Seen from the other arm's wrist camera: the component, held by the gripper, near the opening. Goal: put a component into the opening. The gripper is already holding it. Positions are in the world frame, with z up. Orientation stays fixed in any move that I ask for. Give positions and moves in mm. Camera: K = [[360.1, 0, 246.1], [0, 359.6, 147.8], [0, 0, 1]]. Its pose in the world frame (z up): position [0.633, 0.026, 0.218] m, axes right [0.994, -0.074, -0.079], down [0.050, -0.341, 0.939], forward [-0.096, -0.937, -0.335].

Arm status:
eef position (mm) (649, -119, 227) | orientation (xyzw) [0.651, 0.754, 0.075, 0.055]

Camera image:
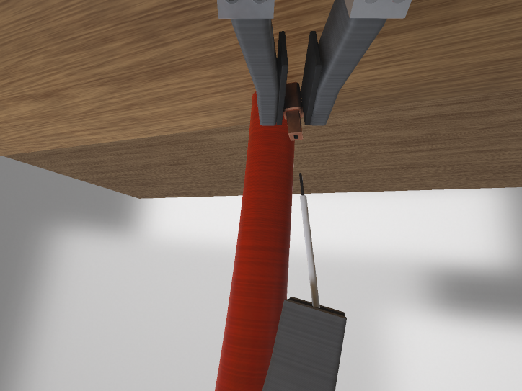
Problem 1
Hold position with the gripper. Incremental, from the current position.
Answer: (0, 0, 0)

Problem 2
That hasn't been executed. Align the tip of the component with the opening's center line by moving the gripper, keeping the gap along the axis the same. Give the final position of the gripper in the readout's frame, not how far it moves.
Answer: (649, -119, 227)
